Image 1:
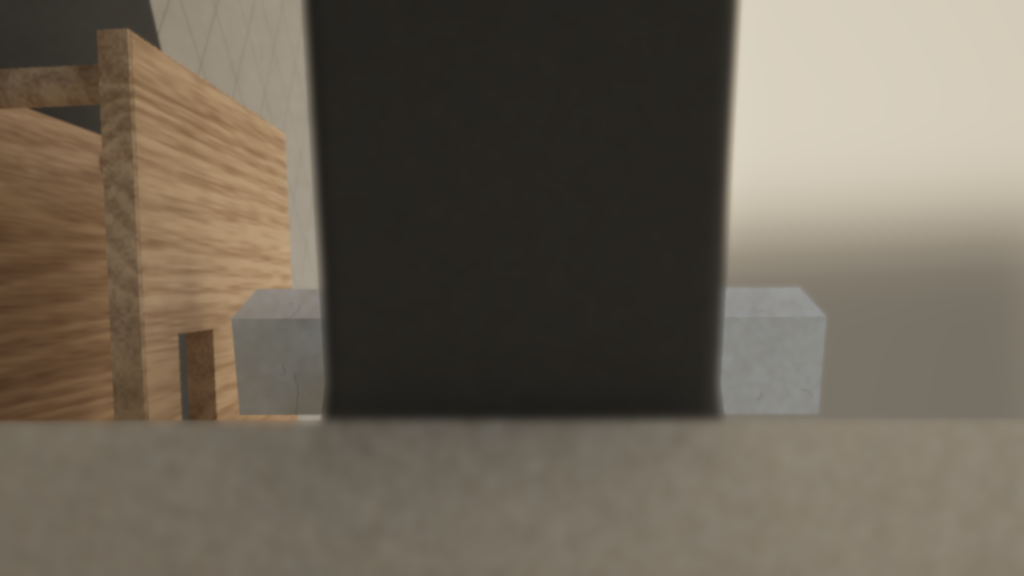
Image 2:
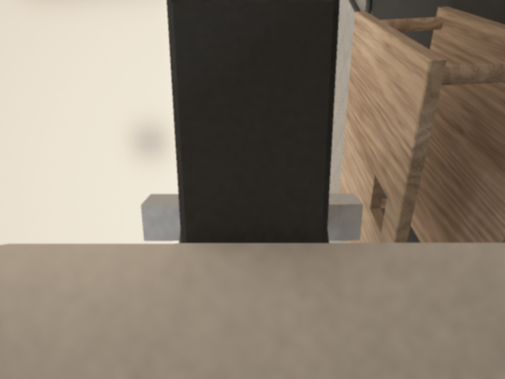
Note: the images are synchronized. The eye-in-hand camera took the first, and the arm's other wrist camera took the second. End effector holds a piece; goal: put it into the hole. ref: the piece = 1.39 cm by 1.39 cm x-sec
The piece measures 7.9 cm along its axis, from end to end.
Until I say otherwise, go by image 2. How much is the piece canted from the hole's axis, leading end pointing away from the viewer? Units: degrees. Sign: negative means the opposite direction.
+1
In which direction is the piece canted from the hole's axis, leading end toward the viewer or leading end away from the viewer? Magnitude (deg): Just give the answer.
Away, 1 deg
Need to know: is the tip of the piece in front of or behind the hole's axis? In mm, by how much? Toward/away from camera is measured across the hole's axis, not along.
Behind, 2 mm
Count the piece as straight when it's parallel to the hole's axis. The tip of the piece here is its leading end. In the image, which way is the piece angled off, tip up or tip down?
Tip down
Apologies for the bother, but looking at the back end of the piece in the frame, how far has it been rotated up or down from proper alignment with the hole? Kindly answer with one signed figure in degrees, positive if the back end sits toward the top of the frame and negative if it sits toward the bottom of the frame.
+2°
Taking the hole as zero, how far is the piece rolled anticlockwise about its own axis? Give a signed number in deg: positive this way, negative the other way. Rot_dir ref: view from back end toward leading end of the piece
+16
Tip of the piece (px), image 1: [248, 350]
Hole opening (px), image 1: [198, 387]
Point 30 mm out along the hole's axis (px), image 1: [409, 377]
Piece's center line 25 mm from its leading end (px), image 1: [425, 349]
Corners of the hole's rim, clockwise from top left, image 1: [178, 333], [212, 329], [217, 434], [183, 451]
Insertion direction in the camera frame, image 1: [-1.00, 0.04, 0.01]
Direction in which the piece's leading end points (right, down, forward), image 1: [-1.00, 0.00, 0.01]
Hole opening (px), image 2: [377, 203]
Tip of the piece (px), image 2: [356, 216]
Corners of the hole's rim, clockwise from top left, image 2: [374, 174], [387, 197], [380, 234], [369, 209]
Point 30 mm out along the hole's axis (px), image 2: [296, 206]
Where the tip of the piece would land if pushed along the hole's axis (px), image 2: [376, 215]
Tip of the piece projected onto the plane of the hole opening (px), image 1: [196, 352]
